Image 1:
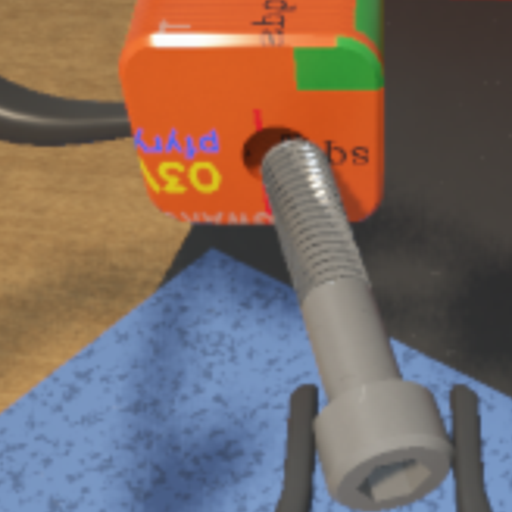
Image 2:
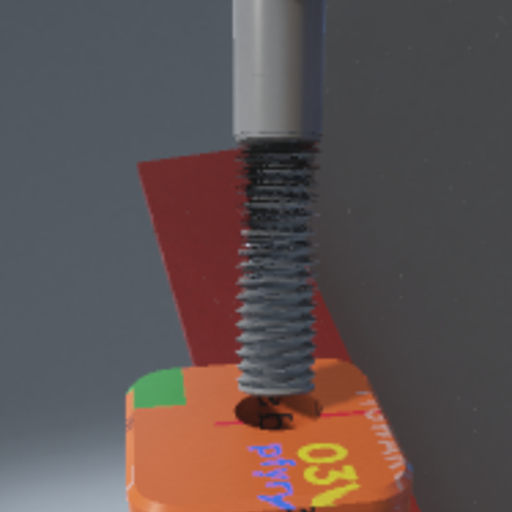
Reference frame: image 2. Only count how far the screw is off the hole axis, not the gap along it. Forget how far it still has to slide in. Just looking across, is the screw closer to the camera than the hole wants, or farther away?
farther away

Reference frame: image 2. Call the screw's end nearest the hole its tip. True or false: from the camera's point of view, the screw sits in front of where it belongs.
False

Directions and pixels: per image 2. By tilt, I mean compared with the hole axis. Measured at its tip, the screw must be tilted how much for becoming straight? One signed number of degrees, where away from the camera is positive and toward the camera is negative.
+15.6°

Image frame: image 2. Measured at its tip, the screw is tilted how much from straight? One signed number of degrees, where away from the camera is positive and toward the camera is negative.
-15.6°

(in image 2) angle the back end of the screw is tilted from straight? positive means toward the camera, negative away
-15.6°
